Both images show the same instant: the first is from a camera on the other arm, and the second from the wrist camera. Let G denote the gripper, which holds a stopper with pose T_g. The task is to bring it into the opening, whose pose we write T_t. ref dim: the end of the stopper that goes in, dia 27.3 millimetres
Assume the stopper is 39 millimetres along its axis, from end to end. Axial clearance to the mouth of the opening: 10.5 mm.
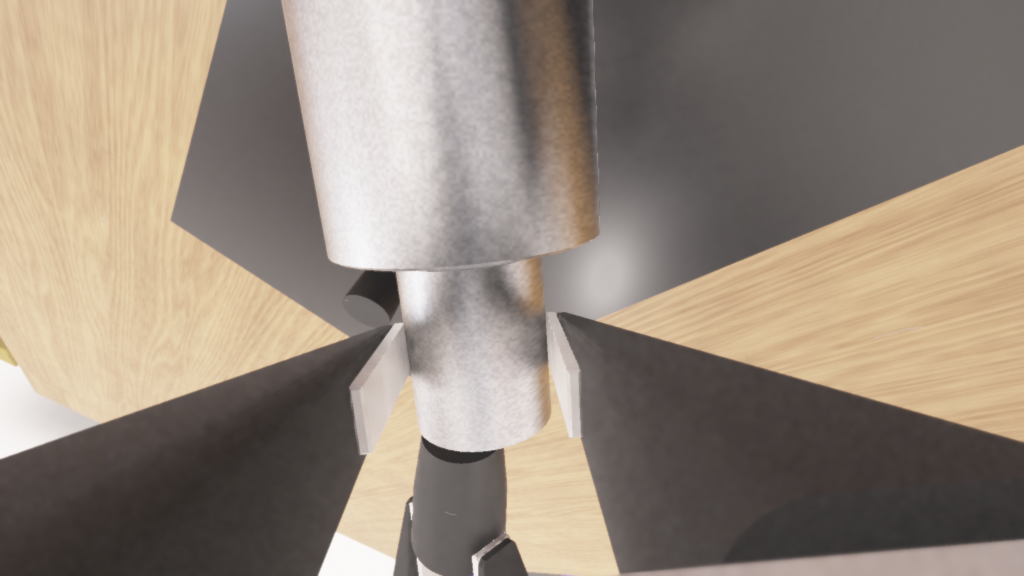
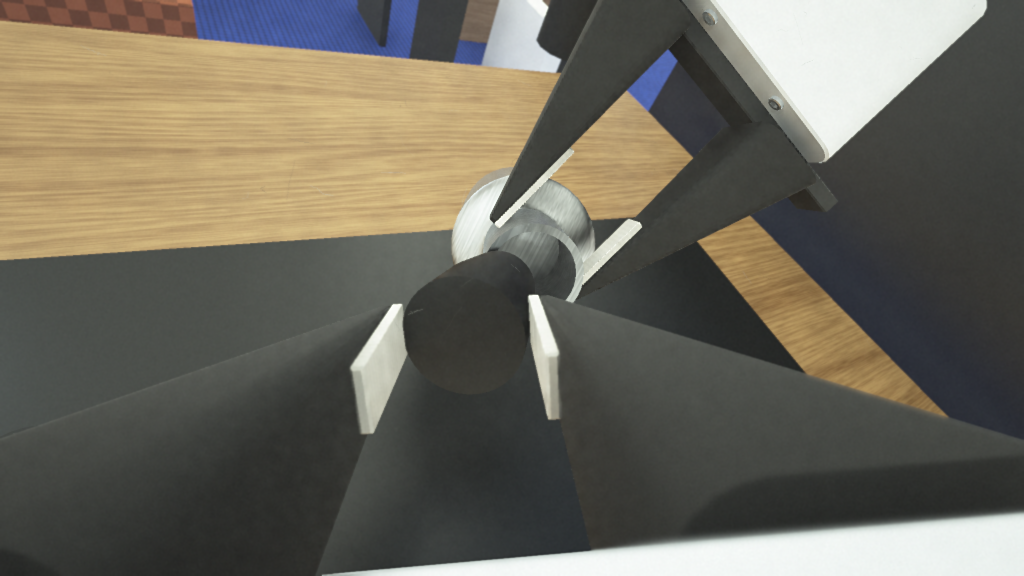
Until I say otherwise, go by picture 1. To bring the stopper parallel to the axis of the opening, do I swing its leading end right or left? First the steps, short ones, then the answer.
Leading end at (462, 433)
30 mm back along its center line: (459, 510)
If it were straight, that would be at (473, 524)
The difference has a component of 12.5 px left
At about 3.43 px/mm, that's 12.5 / 3.43 = 3.6 mm
Its back end leans asin(3.6 / 30) = 7° that way, so its leading end points right
Answer: left

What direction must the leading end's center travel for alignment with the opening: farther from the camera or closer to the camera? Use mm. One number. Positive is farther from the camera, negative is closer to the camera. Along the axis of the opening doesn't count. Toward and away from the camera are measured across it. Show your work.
Picture 1: leading end at (462, 433), opening at (485, 412)
Picture 2: leading end at (498, 286), opening at (533, 274)
Let g be the gap along the axis, d the offset away from picture 1's camera, and s the offset to the right in picture 1
s ≈ -6.5 mm
In picture 1 it looks 4.7 mm out along the axis: 0.87 g - 0.49 d - 0.01 s = 4.7
In picture 2 it looks -11.0 mm across the axis (right is positive): -0.94 d + 0.33 s = -11.0
Solving: g = 10.6 mm, d = 9.4 mm
Answer: -9.4

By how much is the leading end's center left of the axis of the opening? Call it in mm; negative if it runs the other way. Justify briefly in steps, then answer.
Leading end at (462, 433), opening at (485, 412)
Gap along the axis ≈ 10.5 mm
Pushed straight in, it lands at (458, 398)
Its miss has a component of 25.1 px left
Scale that way ≈ 3.88 px/mm
Offset = 25.1 / 3.88 = 6.5 mm
Answer: 6.5

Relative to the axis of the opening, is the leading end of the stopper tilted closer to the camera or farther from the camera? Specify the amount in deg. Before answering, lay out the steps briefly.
Leading end at (462, 433)
30 mm back along its center line: (459, 510)
If it were straight, that would be at (473, 524)
The difference has a component of 13.9 px farther from the camera
At about 2.38 px/mm, that's 13.9 / 2.38 = 5.8 mm
Its back end leans asin(5.8 / 30) = 11° that way, so its leading end points closer to the camera
Answer: closer, 11 degrees
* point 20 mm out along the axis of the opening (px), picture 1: (492, 481)
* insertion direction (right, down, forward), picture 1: [-0.08, -0.96, -0.26]
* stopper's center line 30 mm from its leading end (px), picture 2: (473, 322)
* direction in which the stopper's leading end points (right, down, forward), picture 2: [0.17, -0.30, 0.94]
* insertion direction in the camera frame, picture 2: [-0.05, -0.28, 0.96]
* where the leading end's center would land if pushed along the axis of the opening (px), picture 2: (498, 277)

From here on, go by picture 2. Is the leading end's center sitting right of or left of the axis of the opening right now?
left

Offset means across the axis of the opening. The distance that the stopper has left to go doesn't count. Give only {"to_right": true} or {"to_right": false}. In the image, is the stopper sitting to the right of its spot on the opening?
{"to_right": false}
